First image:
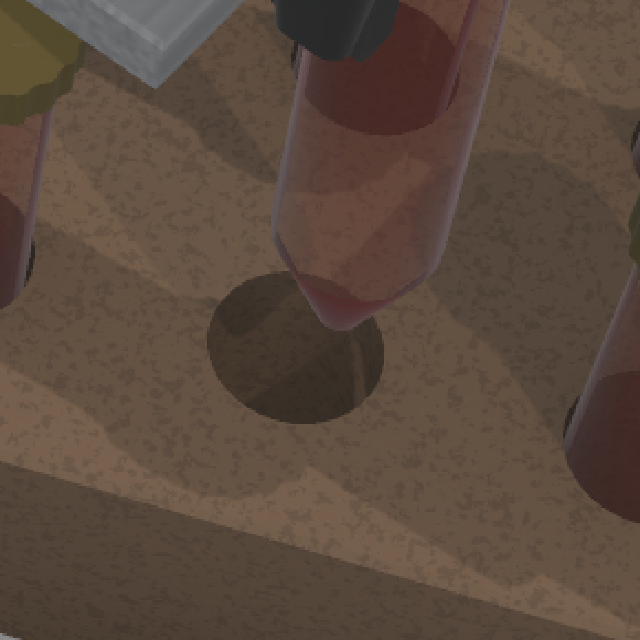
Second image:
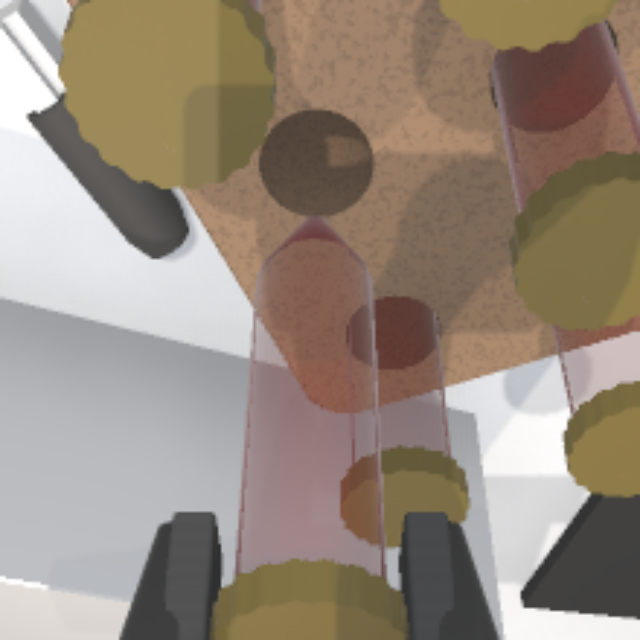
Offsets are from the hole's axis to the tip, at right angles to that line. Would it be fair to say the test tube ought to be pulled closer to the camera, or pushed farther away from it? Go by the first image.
pushed
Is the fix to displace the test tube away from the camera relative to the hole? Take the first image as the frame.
Yes
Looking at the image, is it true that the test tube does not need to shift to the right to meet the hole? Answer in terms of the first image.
Yes
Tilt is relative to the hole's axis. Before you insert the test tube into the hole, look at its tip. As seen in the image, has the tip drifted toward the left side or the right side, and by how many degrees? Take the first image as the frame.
The right side, 2 degrees
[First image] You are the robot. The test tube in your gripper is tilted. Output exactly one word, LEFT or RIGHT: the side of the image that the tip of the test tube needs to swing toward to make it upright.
LEFT
